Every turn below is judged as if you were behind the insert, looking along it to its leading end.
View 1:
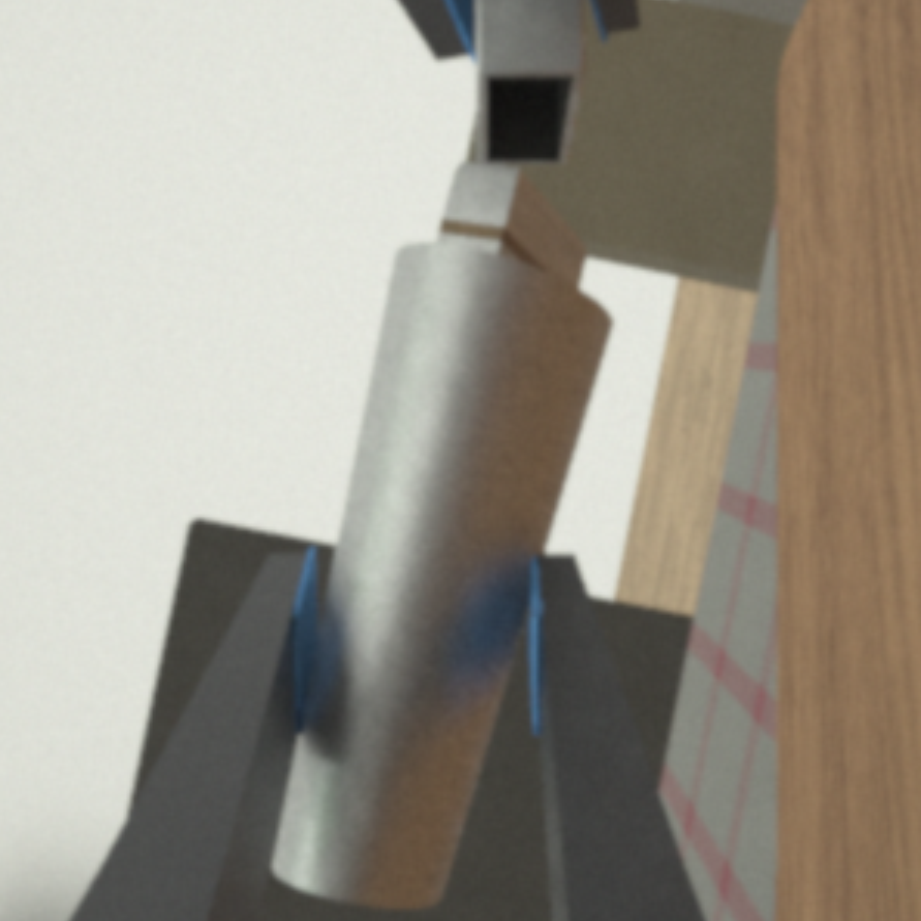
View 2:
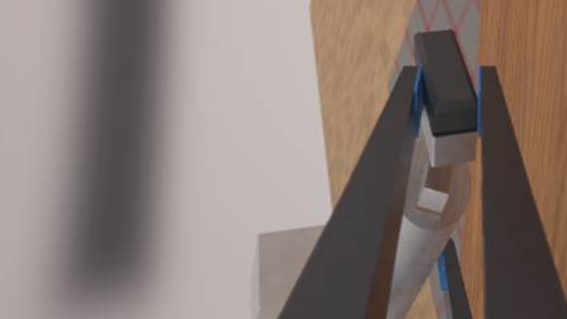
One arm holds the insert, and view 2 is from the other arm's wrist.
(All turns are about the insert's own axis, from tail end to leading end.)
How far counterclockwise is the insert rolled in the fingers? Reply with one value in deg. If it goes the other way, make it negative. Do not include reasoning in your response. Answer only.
20

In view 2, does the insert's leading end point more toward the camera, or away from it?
toward

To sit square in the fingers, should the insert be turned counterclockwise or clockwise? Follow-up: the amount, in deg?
clockwise, 20 deg
